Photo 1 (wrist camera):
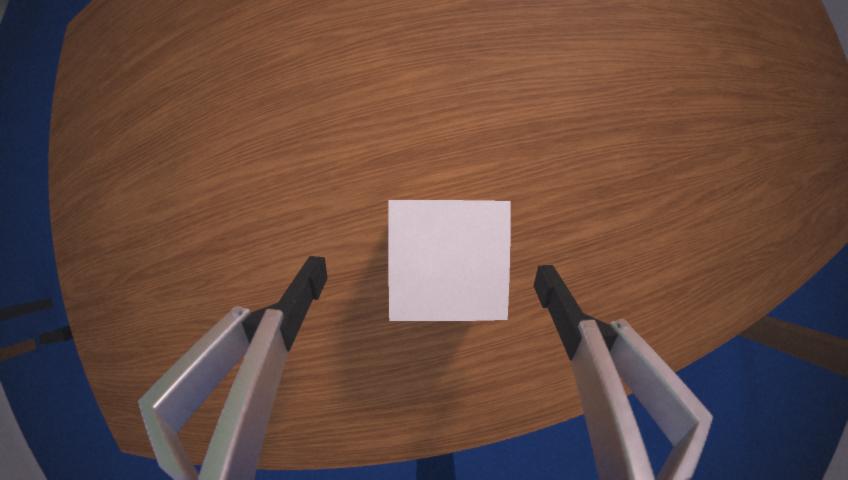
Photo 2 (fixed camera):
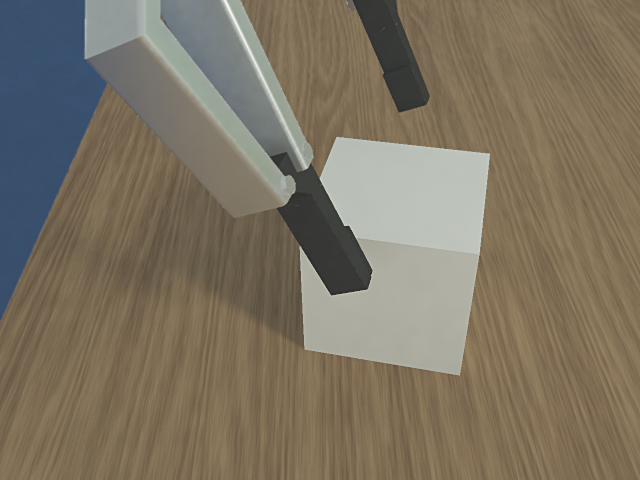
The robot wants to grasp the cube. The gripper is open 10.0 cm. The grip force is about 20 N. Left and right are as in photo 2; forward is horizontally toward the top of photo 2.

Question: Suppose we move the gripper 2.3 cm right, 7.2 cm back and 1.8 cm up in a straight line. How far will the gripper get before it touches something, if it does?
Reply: All the way
